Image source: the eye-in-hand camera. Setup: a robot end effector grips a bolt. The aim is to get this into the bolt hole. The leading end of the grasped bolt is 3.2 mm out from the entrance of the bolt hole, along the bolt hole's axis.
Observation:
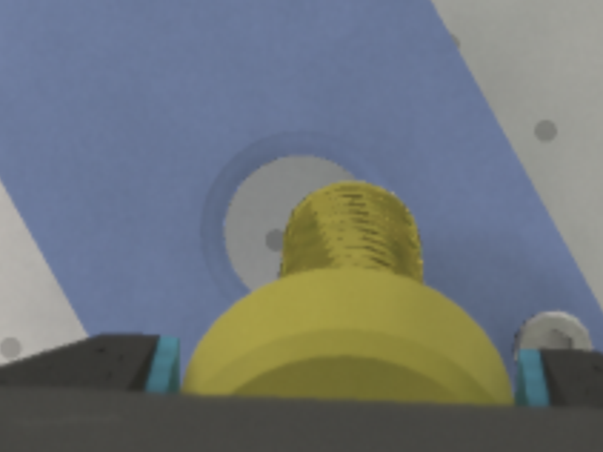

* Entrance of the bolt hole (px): (300, 231)
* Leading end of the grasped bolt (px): (352, 244)
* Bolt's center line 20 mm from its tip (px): (348, 339)
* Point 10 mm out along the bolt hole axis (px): (297, 228)
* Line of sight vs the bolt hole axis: 2°
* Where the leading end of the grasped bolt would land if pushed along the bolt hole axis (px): (352, 244)
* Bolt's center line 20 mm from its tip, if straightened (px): (354, 238)
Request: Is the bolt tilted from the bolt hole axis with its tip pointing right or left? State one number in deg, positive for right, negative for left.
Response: 1
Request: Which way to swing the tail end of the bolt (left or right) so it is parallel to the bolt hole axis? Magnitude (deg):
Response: 1° right
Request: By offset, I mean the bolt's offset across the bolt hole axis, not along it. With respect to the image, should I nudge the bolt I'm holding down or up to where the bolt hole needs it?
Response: up
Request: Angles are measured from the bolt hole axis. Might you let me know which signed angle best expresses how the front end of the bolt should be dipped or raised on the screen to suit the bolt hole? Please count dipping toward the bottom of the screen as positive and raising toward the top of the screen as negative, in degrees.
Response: +22°
